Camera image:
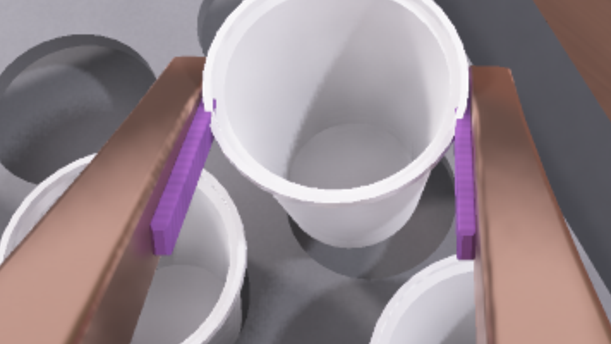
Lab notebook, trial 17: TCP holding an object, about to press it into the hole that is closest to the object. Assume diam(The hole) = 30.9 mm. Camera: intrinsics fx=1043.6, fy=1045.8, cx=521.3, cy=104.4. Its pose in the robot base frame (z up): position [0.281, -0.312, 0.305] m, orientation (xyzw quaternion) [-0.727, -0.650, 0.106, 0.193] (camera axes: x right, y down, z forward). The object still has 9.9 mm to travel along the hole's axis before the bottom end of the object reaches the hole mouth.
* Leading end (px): [352, 182]
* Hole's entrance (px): [372, 196]
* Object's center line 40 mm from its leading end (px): [338, 81]
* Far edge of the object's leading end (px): [345, 120]
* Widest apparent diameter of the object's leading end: 137 px
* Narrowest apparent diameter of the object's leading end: 127 px
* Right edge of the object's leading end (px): [420, 173]
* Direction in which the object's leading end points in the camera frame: [-0.09, 0.42, 0.90]
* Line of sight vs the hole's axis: 20°
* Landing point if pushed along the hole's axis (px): [355, 201]
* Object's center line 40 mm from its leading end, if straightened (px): [338, 80]
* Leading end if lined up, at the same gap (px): [370, 176]

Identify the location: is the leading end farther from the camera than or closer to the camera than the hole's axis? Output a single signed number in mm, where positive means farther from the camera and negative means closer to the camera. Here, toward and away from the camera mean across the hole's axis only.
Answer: -0.7

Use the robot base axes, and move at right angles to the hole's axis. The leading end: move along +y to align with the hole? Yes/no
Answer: Yes

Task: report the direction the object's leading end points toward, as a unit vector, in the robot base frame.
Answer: [0.00, 0.00, -1.00]

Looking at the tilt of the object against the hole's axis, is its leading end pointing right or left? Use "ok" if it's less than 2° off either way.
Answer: ok

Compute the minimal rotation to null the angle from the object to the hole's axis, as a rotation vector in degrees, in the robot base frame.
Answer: [0, 0, 0]
